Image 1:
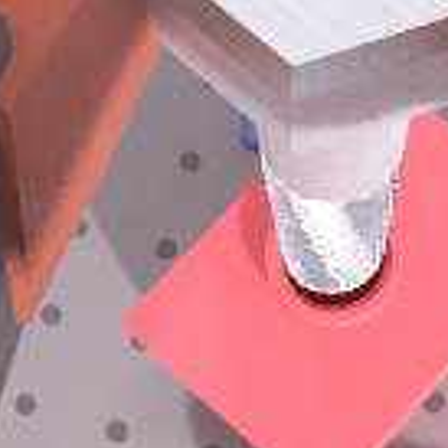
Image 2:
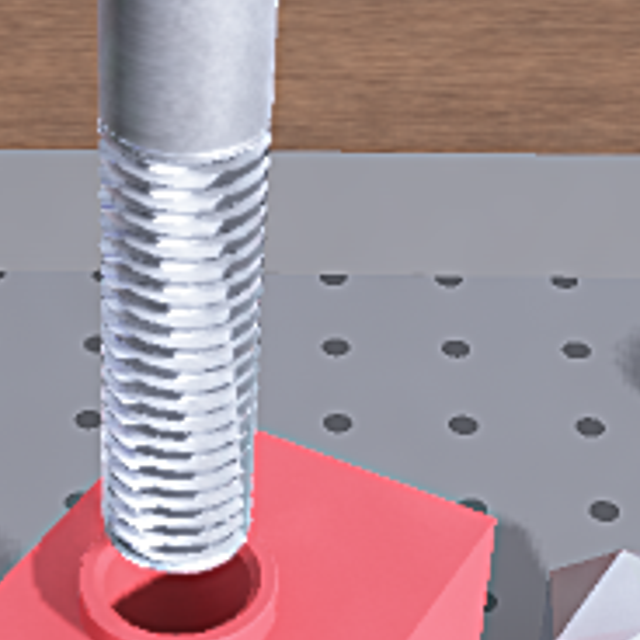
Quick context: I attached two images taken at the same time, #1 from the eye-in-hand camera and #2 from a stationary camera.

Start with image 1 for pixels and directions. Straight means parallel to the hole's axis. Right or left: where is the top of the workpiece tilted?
right
